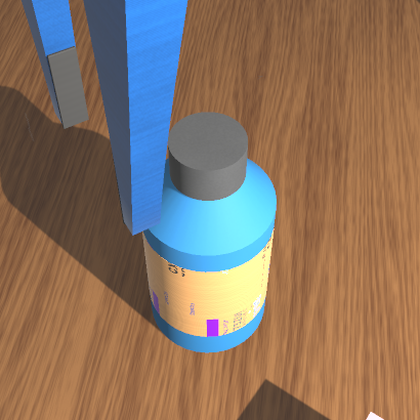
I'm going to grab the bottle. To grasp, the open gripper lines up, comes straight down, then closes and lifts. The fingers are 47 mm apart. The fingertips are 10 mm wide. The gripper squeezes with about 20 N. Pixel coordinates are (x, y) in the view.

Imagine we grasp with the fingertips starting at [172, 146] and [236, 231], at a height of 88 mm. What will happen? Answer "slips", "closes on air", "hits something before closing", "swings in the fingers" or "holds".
holds
